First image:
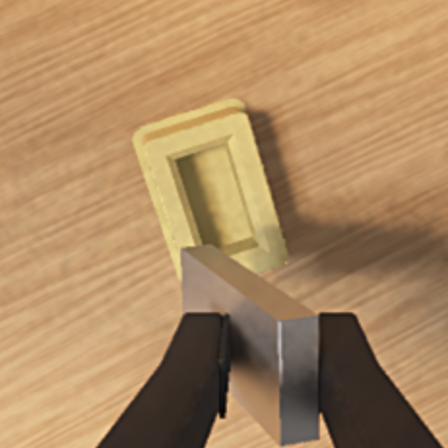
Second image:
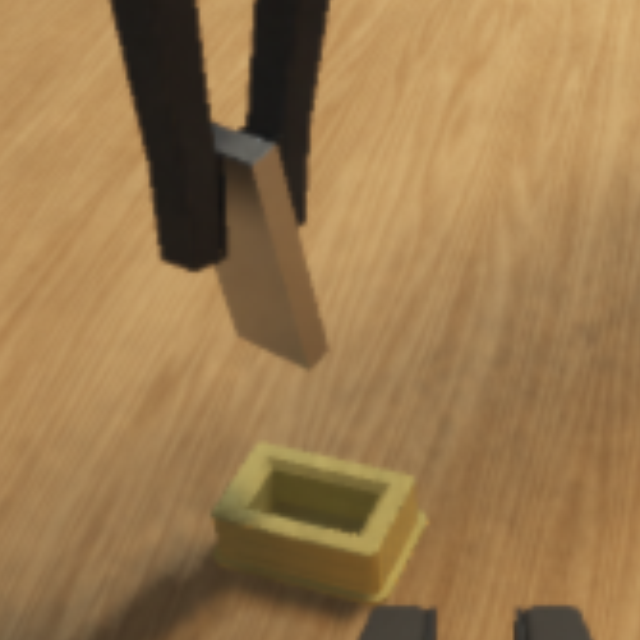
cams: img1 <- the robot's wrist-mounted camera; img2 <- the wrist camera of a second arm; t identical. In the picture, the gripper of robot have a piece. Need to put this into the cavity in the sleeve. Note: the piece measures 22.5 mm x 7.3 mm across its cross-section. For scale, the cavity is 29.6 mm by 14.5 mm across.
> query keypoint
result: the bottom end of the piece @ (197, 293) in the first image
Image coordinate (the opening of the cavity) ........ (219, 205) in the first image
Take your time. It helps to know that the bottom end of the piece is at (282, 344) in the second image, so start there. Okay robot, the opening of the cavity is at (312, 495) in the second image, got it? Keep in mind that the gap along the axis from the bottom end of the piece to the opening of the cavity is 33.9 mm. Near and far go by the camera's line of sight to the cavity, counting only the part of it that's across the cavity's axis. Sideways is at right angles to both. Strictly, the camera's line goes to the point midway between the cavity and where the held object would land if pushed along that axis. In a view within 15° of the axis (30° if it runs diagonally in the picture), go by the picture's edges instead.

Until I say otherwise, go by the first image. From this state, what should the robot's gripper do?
Swing the piece's back end 10 degrees to the left, pivoting on its tip. Twist it 16 degrees anticlockwise, as seen from its back end. Shift the piece 14.6 mm to the right and 7.2 mm toward the viewer. Then push it straight in.
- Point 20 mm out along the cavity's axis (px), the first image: (230, 223)
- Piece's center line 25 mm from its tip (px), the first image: (232, 323)
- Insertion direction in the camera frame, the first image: [-0.19, -0.26, 0.95]
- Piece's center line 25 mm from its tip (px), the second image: (259, 266)
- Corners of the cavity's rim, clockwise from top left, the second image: (270, 463), (381, 488), (357, 530), (244, 502)
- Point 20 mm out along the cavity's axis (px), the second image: (302, 433)
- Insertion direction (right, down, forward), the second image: [0.03, 0.70, 0.71]
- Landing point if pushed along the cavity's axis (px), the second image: (300, 451)
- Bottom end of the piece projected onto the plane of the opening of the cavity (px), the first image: (181, 254)

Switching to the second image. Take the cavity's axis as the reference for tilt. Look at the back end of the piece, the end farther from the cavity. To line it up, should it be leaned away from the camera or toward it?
Away

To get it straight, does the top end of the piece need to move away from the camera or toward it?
Away
